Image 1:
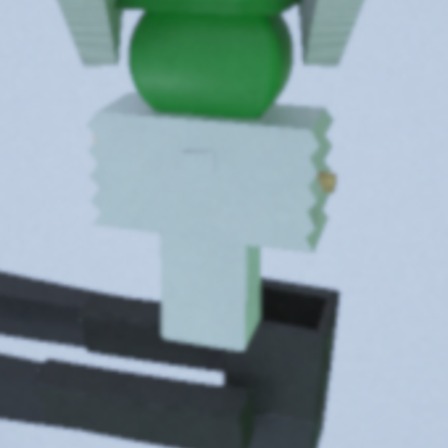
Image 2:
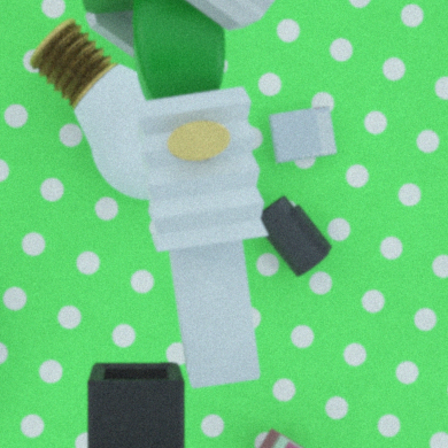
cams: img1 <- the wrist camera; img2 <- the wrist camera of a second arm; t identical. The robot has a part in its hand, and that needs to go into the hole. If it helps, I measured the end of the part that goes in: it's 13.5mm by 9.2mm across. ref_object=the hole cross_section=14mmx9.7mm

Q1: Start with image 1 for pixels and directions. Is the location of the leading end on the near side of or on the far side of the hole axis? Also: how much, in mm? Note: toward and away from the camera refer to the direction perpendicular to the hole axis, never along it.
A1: near side, 9.3 mm

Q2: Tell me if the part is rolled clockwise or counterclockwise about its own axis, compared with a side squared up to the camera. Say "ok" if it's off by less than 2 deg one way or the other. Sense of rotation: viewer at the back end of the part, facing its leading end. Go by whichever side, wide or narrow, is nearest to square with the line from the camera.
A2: clockwise

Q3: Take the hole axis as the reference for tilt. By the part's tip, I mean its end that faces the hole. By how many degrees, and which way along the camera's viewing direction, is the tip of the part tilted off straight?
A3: 9° toward the camera

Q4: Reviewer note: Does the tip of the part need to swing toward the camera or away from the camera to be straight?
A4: The tip needs to swing 9° away from the camera.

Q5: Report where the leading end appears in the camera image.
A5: (211, 331)

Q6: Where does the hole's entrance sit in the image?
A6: (283, 303)

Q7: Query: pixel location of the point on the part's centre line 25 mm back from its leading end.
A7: (211, 186)

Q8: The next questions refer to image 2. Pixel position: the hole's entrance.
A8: (136, 370)

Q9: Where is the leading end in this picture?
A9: (221, 373)

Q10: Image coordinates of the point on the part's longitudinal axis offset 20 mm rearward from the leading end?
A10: (201, 231)

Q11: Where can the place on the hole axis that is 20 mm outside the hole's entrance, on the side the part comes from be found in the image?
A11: (135, 236)

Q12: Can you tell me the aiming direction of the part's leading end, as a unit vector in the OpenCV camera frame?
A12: [0.15, 0.98, 0.12]

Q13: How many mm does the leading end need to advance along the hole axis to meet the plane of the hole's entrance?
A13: 1.1 mm

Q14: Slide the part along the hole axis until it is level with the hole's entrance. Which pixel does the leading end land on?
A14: (221, 381)

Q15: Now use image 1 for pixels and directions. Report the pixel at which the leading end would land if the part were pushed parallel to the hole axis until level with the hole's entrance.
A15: (211, 336)
